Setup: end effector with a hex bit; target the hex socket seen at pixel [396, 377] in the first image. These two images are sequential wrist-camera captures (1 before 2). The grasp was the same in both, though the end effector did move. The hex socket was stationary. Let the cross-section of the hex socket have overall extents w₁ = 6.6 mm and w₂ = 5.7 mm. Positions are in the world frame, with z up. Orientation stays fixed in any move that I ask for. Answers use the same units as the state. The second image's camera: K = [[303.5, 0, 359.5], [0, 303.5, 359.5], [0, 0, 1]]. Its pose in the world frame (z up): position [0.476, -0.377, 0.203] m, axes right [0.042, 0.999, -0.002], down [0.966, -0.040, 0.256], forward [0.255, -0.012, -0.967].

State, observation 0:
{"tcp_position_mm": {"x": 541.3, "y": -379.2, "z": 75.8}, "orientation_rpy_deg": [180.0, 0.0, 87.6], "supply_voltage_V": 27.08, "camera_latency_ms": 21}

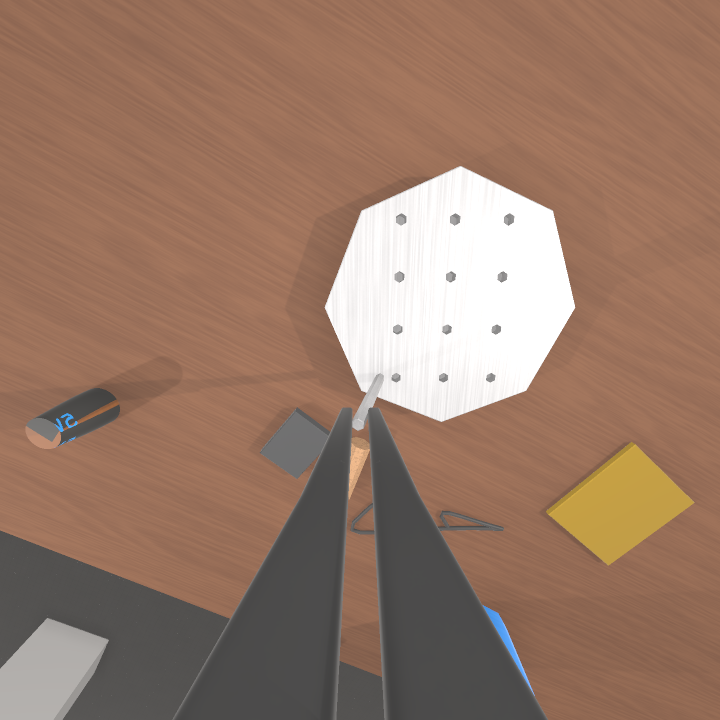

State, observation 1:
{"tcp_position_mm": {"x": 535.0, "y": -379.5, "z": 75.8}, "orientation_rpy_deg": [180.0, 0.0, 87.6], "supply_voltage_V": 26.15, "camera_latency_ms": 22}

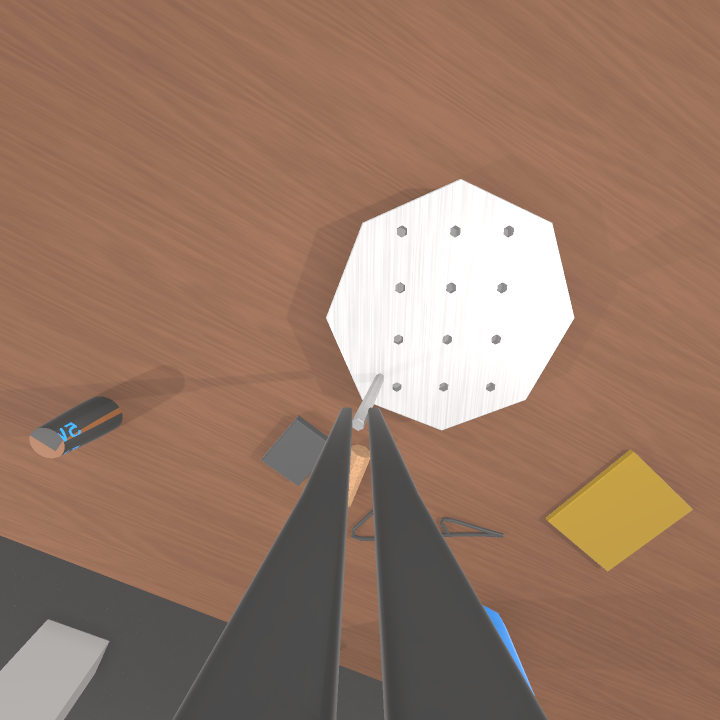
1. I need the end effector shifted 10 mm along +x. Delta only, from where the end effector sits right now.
{"x": 10.0, "y": 0.0, "z": 0.0}
